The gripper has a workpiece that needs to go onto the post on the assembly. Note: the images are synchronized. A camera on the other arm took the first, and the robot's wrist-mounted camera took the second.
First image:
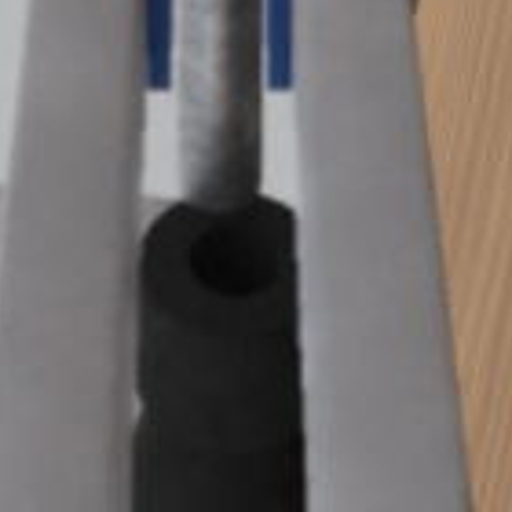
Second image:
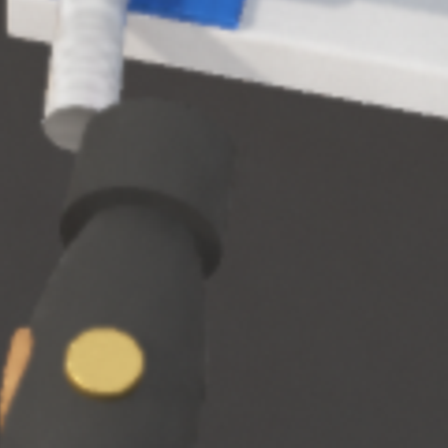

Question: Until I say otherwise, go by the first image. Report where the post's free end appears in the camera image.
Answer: (219, 182)

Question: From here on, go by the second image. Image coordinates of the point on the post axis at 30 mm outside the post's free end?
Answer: (54, 377)

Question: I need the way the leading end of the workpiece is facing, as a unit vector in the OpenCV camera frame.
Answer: [0.20, -0.69, 0.69]

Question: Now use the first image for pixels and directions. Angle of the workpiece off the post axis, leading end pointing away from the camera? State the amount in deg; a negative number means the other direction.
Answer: -6

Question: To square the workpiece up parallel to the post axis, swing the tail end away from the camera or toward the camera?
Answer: toward

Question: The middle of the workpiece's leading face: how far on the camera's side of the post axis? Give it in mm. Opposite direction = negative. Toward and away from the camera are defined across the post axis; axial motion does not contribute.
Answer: 8.3

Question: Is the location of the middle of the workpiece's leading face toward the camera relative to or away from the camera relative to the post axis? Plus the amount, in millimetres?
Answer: toward, 8.3 mm

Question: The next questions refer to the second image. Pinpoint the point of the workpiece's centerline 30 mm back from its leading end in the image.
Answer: (108, 389)

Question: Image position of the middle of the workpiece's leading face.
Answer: (160, 150)

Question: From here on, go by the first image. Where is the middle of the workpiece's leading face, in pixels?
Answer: (234, 259)

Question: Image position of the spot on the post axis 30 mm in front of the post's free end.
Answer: (219, 474)

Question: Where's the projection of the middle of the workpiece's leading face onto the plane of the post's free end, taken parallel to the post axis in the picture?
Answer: (234, 248)

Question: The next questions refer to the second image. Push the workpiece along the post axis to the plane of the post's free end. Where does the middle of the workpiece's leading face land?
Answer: (160, 142)

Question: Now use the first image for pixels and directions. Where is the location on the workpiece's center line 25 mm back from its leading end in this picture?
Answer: (221, 485)

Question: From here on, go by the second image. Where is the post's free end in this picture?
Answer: (80, 128)

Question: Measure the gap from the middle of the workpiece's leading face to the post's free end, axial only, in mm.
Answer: 1.1 mm

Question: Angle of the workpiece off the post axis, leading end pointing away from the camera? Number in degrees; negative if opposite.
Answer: 2
